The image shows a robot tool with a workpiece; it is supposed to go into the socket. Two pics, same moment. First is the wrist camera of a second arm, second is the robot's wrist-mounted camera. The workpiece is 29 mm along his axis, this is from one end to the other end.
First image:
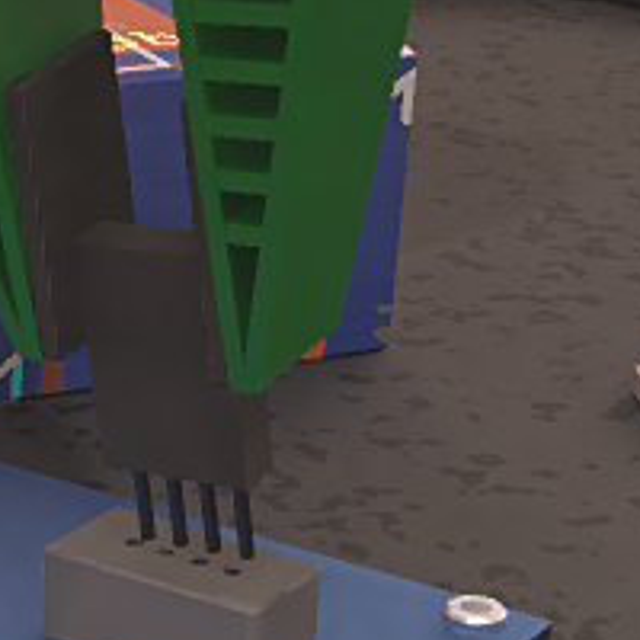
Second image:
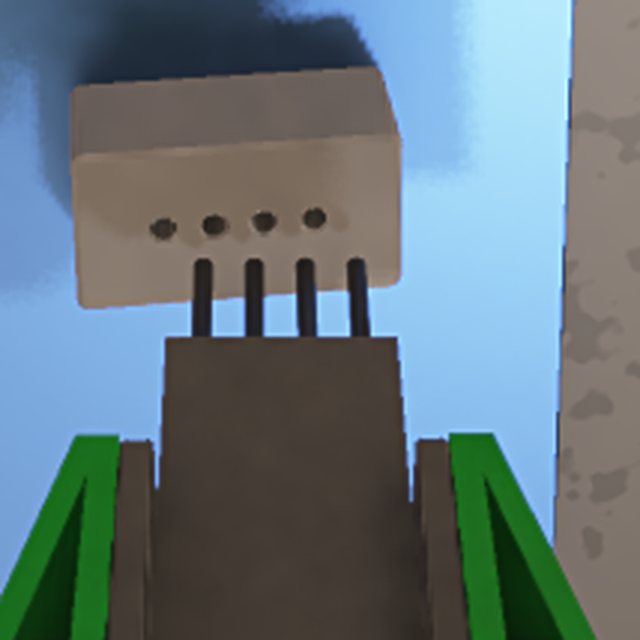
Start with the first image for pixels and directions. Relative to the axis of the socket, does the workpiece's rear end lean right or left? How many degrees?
Left, 9°
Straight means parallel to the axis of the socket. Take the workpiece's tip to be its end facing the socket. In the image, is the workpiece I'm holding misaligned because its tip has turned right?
Yes
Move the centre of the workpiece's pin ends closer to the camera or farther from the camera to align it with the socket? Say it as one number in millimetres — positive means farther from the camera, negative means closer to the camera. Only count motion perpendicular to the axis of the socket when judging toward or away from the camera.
+2.8
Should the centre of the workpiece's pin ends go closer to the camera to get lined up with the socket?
No
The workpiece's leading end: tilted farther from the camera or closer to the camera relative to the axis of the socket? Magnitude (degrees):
Farther, 5°
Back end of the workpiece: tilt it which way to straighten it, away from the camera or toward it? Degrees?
Away from the camera, 5°
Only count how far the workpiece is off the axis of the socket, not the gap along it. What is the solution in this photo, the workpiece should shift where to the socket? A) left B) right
A
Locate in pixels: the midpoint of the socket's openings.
(182, 555)
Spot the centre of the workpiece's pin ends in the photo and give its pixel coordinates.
(197, 546)
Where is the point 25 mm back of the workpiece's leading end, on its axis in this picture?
(166, 287)
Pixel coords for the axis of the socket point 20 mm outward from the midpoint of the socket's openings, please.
(195, 345)
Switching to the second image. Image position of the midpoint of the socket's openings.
(239, 225)
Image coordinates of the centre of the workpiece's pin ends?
(279, 265)
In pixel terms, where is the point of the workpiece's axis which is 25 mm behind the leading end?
(285, 605)
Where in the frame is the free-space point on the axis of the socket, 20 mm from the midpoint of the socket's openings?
(269, 436)
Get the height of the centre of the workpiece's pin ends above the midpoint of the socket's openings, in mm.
2.2 mm
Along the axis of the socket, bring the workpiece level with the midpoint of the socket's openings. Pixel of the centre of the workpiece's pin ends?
(276, 244)
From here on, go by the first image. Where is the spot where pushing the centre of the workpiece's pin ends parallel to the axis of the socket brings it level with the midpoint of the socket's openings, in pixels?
(196, 569)
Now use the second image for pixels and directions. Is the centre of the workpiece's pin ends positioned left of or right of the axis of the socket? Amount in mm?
Right, 2.3 mm
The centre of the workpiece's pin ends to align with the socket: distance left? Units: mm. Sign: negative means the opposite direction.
+2.3
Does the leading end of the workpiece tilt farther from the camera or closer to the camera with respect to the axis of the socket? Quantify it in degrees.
Closer, 8°
